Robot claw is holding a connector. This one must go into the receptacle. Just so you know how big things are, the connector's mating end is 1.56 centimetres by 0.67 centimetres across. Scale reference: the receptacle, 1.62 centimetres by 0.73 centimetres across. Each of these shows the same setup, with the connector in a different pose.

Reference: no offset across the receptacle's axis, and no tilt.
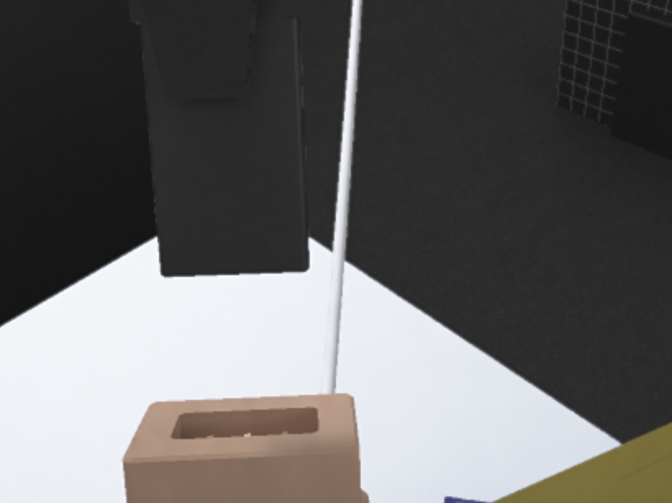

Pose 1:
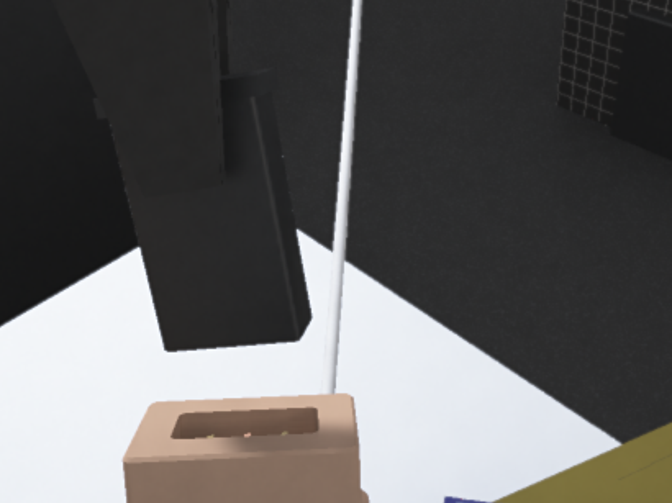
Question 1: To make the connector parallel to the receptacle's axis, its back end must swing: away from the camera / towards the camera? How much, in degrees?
3.1° away
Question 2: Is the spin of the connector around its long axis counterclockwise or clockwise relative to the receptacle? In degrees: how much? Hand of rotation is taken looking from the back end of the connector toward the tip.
12.4° clockwise
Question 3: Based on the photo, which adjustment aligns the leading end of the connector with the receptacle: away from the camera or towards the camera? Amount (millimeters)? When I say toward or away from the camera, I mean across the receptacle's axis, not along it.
0.1 mm towards
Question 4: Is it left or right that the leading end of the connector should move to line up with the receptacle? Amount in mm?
0.2 mm right
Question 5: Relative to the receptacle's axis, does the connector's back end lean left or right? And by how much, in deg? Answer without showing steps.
7.9° left
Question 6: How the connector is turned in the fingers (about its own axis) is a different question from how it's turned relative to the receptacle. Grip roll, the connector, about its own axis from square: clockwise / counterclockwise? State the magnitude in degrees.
12.4° clockwise
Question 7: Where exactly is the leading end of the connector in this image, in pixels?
(239, 336)
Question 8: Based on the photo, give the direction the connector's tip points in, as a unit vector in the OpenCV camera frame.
[0.15, 0.95, 0.29]

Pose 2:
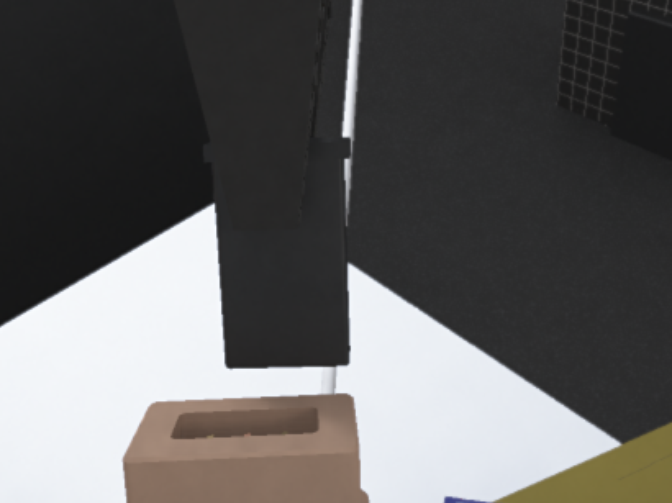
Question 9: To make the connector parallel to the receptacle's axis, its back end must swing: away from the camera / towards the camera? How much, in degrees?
0.0°
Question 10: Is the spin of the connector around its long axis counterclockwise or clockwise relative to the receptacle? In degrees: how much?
3.1° clockwise
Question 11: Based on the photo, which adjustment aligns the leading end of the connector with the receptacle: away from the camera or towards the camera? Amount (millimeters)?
12.7 mm towards
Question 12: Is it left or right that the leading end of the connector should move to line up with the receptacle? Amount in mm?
5.5 mm left
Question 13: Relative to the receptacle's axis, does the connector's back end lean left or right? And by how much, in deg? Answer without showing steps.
0.0°
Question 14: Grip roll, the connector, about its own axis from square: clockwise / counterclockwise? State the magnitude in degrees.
0.1° counterclockwise
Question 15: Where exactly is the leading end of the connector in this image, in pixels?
(289, 359)
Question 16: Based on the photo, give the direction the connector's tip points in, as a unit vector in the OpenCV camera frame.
[0.03, 0.98, 0.22]

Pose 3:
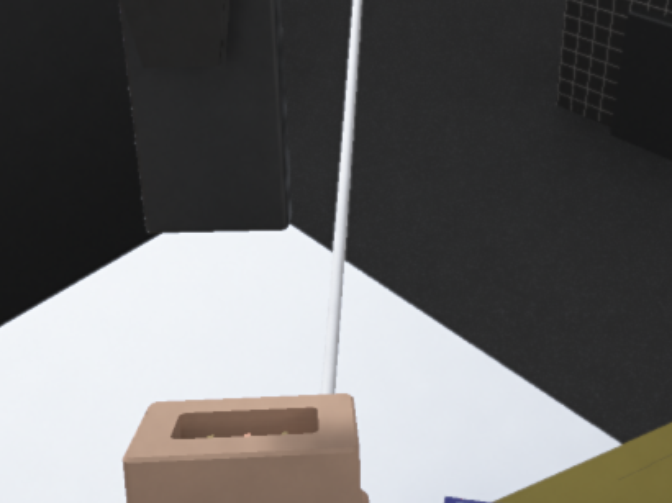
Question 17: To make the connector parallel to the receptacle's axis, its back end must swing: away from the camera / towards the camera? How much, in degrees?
7.8° away
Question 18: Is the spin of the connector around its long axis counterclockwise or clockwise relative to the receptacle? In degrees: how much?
2.9° clockwise
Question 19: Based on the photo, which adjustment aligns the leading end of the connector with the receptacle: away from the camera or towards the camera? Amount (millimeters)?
4.6 mm towards
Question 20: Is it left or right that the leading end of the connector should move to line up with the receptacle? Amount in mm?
1.5 mm right
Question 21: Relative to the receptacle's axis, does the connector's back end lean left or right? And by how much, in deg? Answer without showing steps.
1.1° left
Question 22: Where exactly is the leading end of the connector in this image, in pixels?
(221, 223)
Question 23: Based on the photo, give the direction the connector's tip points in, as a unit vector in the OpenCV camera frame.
[0.02, 0.94, 0.35]

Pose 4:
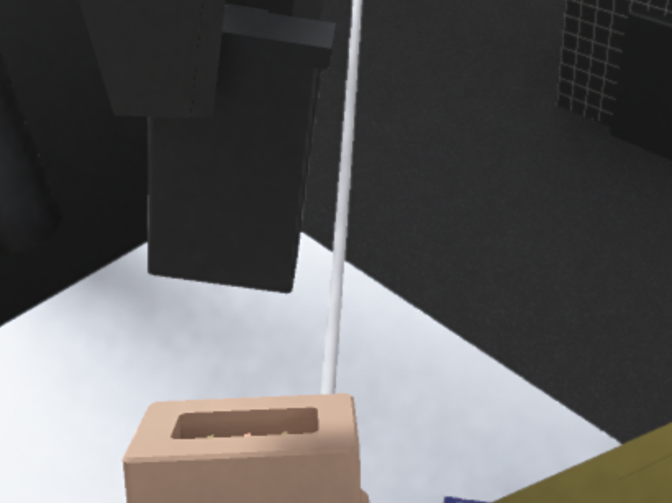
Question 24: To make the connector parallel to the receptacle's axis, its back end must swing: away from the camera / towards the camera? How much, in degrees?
22.2° away
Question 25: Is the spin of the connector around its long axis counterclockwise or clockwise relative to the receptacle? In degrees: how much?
3.5° clockwise
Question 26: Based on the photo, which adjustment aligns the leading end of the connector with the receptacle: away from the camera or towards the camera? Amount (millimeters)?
1.6 mm towards
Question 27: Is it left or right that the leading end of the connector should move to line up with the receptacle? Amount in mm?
1.4 mm right
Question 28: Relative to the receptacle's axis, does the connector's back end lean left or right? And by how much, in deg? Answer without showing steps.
6.3° right
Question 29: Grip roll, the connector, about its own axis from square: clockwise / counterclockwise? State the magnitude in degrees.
25.1° counterclockwise
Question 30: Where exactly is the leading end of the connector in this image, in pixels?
(224, 268)
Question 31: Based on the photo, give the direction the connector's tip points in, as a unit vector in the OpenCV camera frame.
[-0.14, 0.82, 0.55]

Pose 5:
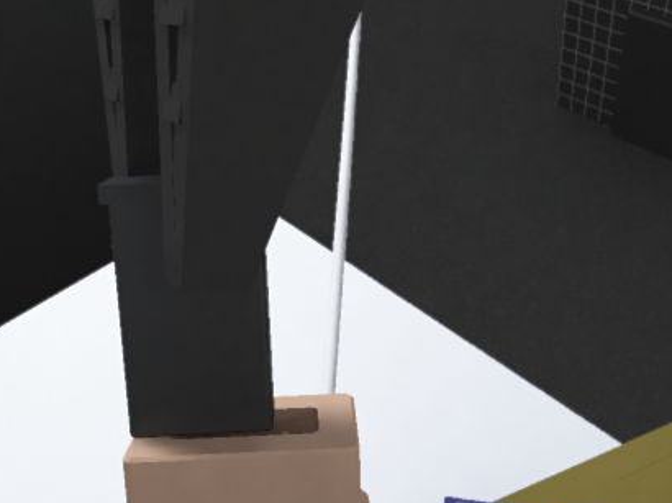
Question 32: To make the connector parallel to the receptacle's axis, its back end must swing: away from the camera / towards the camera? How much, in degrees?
0.0°
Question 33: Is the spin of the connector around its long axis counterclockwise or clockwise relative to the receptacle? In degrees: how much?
1.5° counterclockwise
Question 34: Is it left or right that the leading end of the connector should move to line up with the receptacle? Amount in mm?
4.7 mm right
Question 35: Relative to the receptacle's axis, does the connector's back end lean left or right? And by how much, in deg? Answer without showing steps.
0.0°
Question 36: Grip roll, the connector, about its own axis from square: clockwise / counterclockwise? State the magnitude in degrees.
27.2° clockwise
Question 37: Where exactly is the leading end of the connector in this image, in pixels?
(204, 423)
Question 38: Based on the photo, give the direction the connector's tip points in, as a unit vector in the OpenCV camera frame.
[0.03, 0.98, 0.22]

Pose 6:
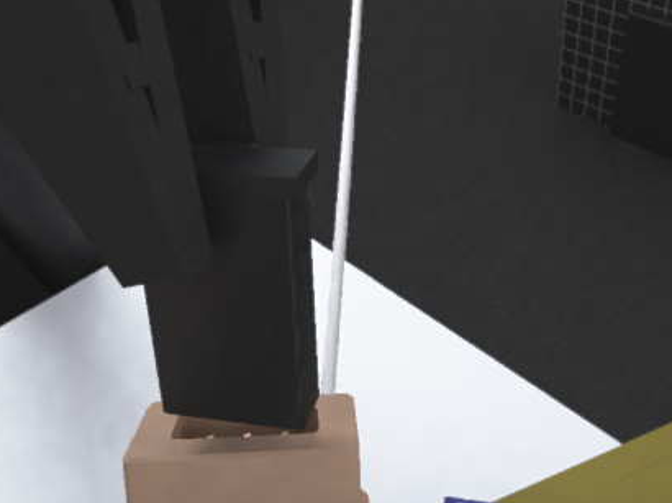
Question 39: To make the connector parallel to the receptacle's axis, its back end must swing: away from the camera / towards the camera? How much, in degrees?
14.3° away
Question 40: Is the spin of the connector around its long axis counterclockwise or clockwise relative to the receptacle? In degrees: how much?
15.8° clockwise
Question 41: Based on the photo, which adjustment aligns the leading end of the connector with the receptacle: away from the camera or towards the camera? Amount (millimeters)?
4.6 mm away
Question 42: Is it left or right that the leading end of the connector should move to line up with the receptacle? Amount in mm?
0.4 mm right
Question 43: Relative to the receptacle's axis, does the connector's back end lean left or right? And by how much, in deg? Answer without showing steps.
1.9° left
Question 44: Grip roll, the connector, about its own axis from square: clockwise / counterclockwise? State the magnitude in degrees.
12.2° counterclockwise
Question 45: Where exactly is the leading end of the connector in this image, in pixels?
(242, 404)
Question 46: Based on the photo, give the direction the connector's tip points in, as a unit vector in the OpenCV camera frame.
[0.02, 0.89, 0.45]

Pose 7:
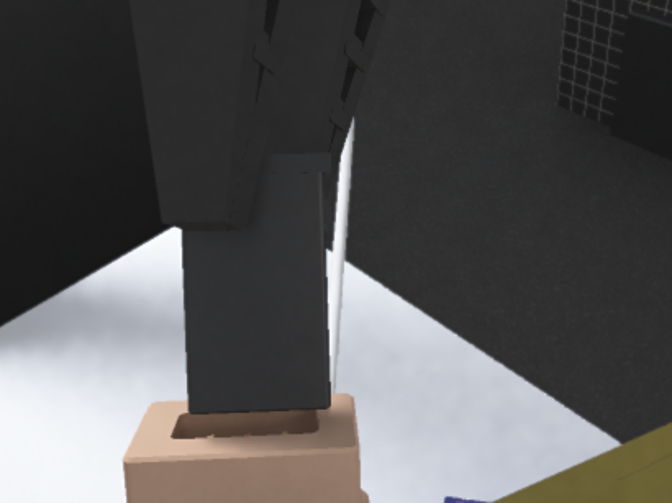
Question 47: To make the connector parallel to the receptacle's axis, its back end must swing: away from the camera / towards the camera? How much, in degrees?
10.0° towards
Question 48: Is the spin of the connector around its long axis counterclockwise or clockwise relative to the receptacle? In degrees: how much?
0.3° counterclockwise
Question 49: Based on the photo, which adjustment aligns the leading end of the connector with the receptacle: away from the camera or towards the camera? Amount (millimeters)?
0.4 mm away
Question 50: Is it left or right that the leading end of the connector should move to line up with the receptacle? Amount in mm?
1.8 mm left
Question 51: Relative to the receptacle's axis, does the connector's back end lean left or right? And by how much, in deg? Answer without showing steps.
1.2° right
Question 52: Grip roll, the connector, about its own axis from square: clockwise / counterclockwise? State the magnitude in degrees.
24.5° counterclockwise
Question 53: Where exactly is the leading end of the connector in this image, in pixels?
(261, 405)
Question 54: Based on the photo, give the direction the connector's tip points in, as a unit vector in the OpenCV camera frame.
[0.03, 1.00, 0.04]
